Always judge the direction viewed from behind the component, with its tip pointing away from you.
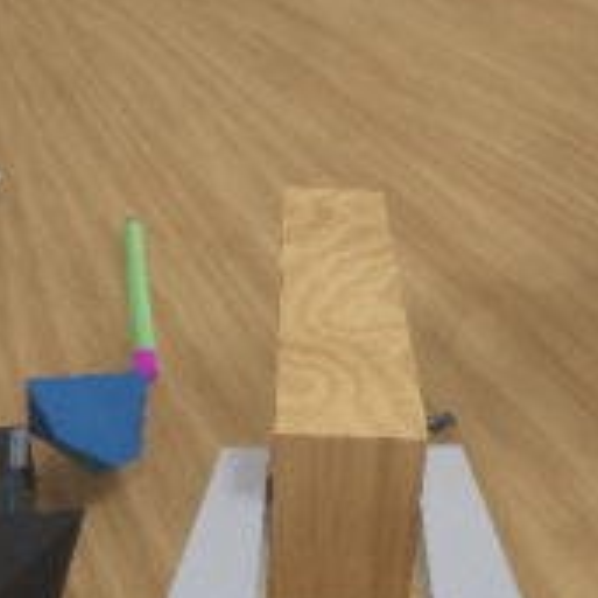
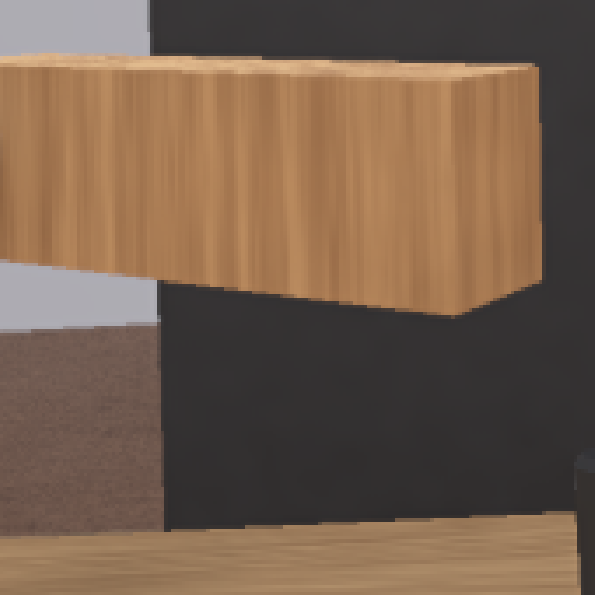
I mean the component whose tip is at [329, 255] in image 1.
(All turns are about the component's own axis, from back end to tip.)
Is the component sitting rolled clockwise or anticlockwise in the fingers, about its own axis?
clockwise
